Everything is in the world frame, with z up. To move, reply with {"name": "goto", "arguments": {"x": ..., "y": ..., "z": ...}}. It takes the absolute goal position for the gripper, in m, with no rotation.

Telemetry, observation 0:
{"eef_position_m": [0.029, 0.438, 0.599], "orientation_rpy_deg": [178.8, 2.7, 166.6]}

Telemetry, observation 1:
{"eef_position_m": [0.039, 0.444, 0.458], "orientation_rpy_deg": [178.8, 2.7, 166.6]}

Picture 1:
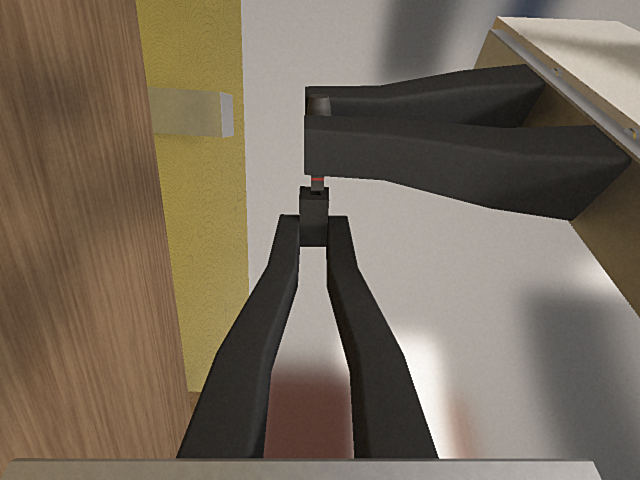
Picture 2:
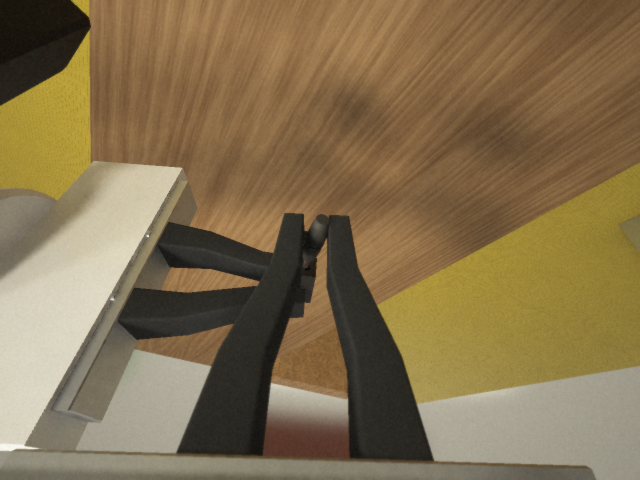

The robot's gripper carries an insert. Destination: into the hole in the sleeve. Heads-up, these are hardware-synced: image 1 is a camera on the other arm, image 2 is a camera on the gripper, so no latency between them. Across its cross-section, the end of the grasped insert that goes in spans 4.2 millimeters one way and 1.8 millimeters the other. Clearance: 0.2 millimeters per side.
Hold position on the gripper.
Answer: {"name": "goto", "arguments": {"x": 0.039, "y": 0.444, "z": 0.458}}
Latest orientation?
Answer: [178.8, 2.7, 166.6]
